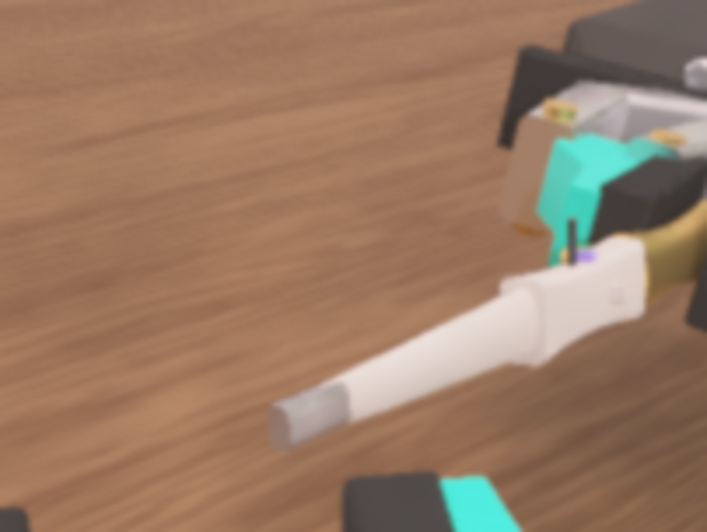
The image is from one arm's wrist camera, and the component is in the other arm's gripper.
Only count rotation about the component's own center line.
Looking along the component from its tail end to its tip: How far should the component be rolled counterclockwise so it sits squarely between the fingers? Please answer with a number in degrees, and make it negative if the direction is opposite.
18
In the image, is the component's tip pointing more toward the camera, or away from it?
toward
